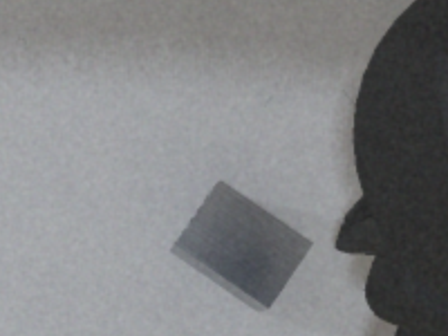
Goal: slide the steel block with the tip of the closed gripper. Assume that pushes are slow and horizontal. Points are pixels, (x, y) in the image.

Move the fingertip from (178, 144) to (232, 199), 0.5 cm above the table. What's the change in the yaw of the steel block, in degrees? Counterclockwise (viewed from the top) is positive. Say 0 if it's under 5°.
-11
